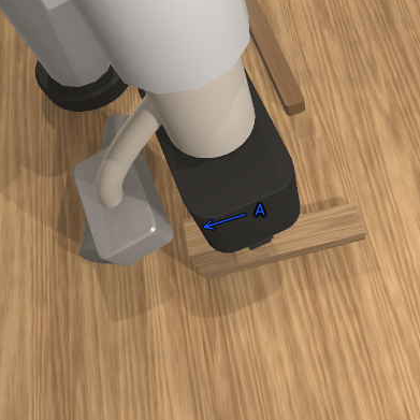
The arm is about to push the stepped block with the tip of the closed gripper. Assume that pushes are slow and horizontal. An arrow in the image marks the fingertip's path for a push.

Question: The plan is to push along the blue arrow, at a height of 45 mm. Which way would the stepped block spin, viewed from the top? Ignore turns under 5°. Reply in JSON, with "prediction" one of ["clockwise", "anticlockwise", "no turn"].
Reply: {"prediction": "anticlockwise"}
